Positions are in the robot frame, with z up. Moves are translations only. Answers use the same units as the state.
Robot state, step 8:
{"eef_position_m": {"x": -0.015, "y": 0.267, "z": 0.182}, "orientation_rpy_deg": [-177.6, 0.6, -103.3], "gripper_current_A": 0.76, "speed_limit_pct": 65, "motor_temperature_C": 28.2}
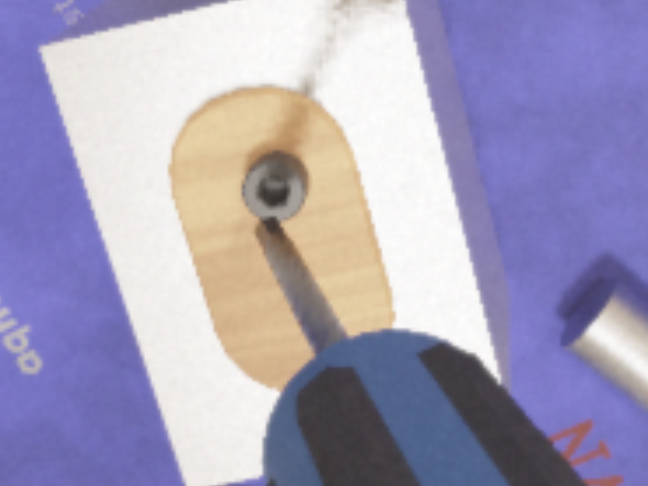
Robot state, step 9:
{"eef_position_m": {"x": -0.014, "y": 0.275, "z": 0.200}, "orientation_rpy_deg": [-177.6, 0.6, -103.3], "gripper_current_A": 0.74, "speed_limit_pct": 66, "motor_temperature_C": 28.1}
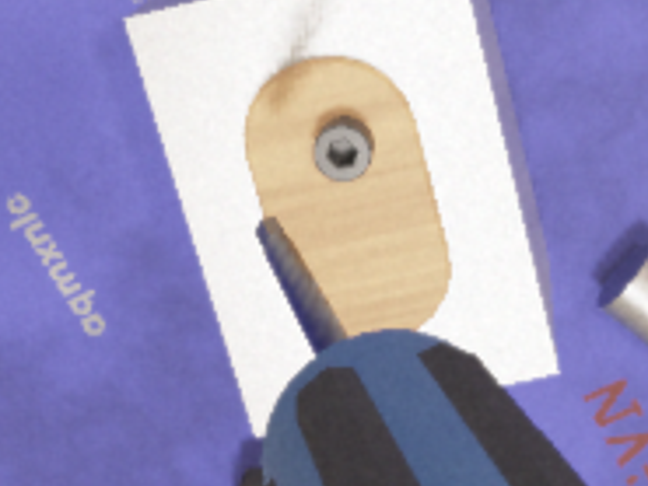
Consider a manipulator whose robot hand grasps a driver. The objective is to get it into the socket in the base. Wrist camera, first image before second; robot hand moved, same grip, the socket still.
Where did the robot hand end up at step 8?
{"x": -0.015, "y": 0.267, "z": 0.182}
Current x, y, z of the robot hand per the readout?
{"x": -0.014, "y": 0.275, "z": 0.200}
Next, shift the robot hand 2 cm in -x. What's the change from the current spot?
{"x": -0.020, "y": 0.000, "z": 0.000}
